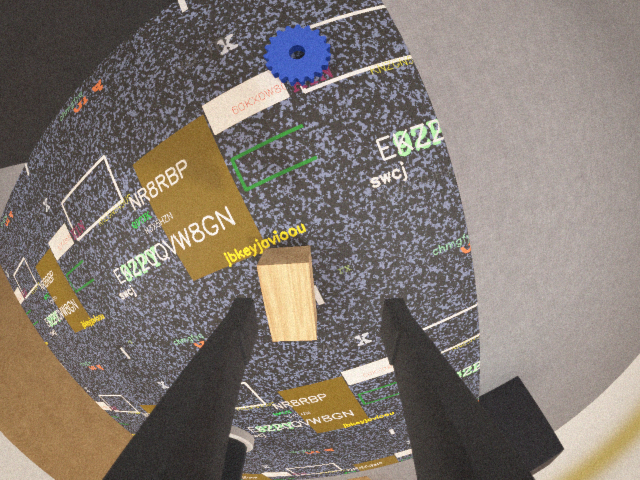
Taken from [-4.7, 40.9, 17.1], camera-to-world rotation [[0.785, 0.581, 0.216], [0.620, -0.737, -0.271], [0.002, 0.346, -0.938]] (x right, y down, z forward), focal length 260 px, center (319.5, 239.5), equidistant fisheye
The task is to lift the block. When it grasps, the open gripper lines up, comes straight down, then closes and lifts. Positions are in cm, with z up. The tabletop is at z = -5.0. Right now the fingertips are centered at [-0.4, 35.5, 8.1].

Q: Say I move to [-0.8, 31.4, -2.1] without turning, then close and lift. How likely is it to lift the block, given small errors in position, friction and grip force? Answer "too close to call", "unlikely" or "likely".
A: likely
